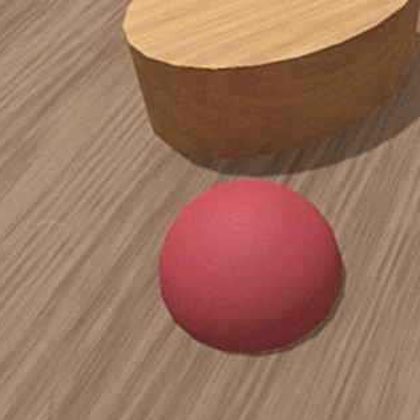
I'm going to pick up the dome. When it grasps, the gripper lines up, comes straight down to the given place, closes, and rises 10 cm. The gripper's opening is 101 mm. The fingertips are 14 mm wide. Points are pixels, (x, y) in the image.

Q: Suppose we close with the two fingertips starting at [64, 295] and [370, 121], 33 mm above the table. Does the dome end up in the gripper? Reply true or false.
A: false
